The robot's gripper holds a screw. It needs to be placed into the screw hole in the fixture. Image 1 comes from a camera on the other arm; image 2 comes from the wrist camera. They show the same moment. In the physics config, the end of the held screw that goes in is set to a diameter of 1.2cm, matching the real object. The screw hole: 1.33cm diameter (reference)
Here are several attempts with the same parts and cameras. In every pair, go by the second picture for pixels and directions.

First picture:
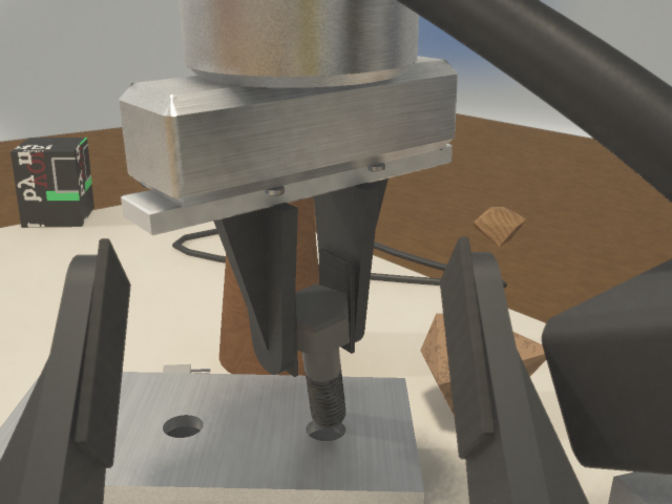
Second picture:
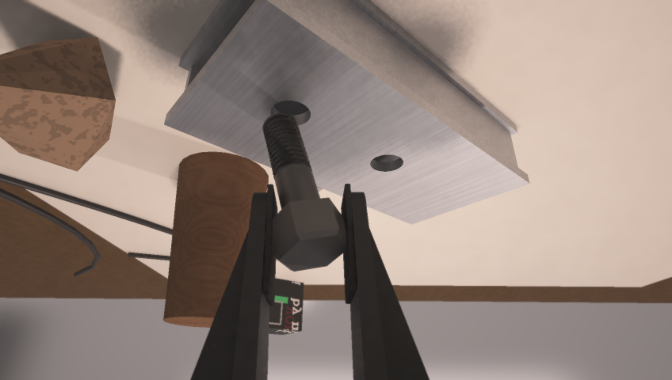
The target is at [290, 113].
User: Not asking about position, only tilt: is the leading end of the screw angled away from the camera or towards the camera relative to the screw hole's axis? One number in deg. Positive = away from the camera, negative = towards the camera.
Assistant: 12
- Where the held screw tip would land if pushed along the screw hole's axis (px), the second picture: [280, 119]
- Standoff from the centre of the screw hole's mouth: 2.7 mm

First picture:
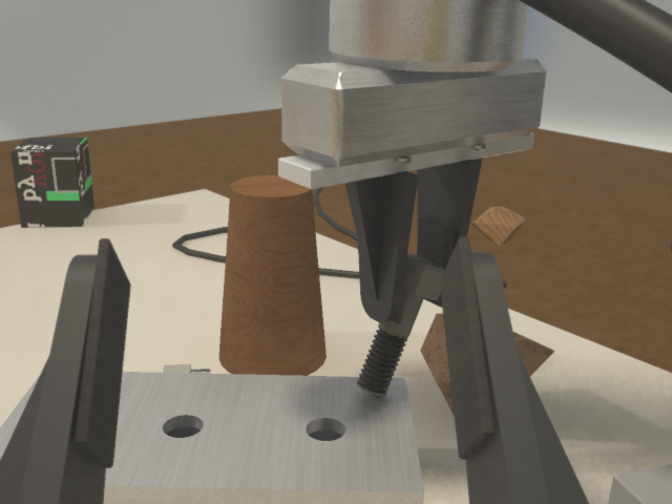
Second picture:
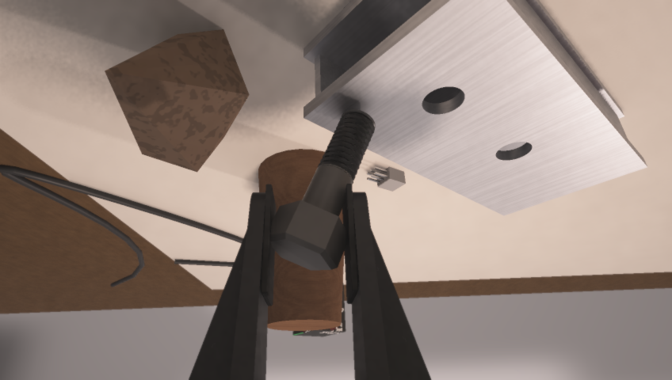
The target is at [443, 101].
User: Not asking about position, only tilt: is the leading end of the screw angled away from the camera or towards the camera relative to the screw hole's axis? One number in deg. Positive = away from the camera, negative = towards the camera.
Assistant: 9
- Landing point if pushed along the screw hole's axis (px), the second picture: [358, 116]
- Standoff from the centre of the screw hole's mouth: 2.3 mm

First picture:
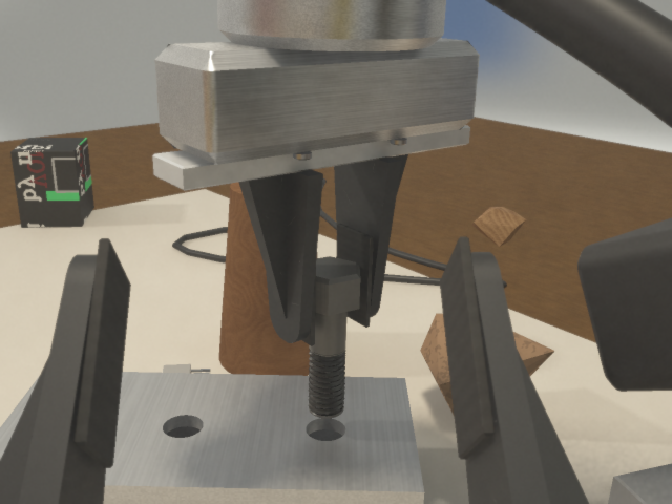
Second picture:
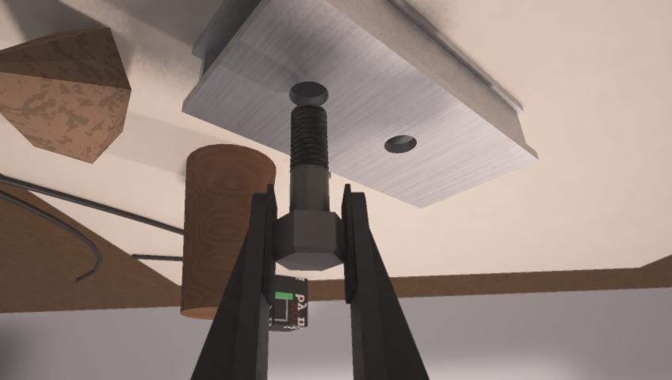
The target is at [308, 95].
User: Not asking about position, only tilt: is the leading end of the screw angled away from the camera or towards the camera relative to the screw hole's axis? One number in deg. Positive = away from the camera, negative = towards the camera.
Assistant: 0
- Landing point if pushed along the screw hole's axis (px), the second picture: [308, 95]
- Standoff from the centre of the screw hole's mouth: 7.7 mm

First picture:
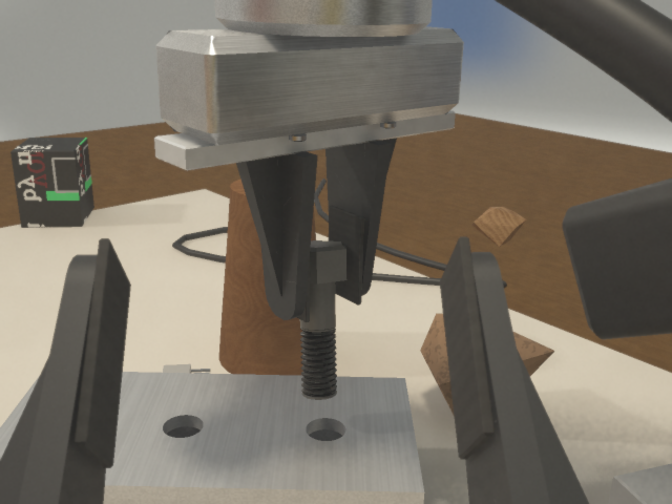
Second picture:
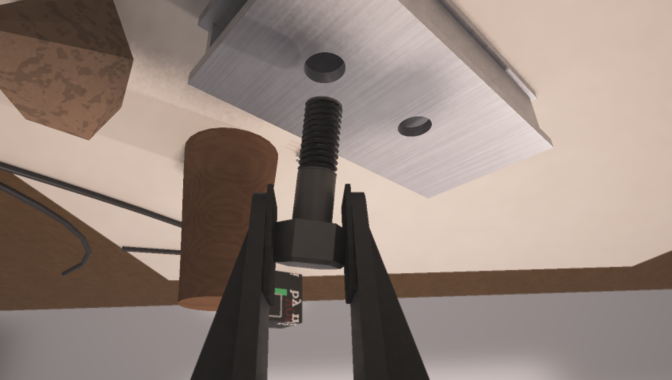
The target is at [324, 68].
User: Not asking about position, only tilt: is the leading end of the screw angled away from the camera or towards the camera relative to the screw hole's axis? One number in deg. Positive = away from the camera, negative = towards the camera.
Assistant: -11
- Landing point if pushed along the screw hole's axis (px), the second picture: [323, 77]
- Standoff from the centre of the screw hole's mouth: 11.3 mm

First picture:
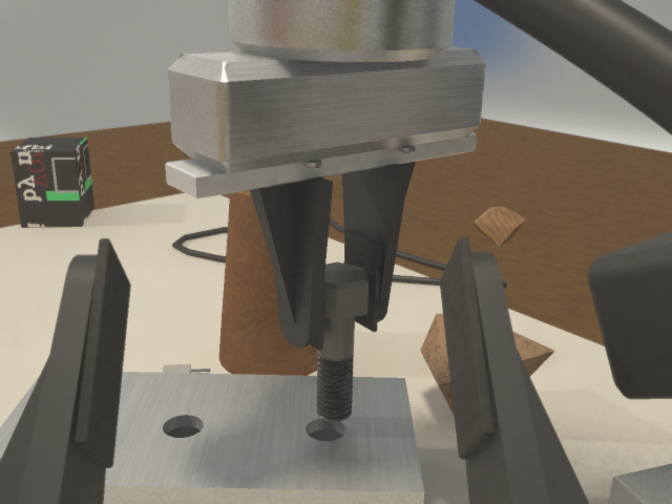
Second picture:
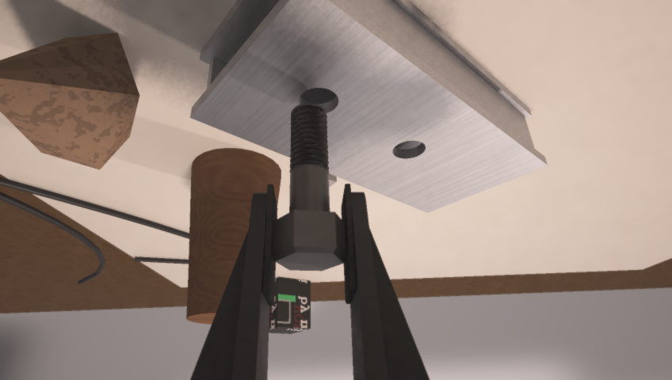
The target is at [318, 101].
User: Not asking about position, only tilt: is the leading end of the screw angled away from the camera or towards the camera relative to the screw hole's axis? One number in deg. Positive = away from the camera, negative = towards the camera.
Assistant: 0
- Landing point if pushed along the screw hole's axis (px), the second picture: [308, 101]
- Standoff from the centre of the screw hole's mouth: 5.2 mm

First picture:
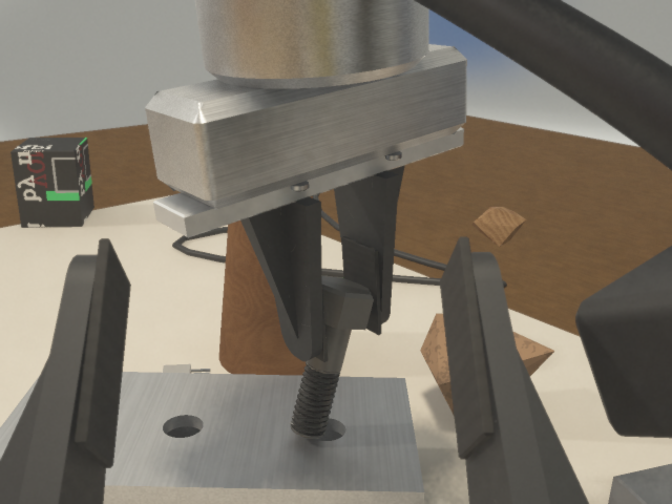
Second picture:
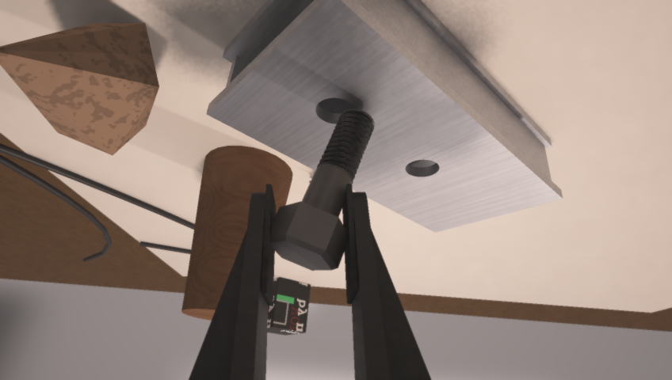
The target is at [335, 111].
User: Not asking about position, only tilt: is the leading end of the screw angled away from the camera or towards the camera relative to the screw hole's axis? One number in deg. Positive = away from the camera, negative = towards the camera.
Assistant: 1
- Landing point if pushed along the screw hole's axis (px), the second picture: [358, 114]
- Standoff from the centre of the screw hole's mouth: 2.4 mm
